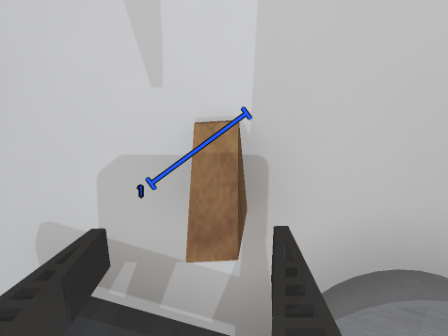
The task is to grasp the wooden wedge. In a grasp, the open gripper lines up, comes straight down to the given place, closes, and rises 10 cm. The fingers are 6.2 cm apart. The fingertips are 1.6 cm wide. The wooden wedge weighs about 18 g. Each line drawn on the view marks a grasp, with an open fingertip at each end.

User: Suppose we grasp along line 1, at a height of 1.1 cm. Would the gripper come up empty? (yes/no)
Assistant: yes
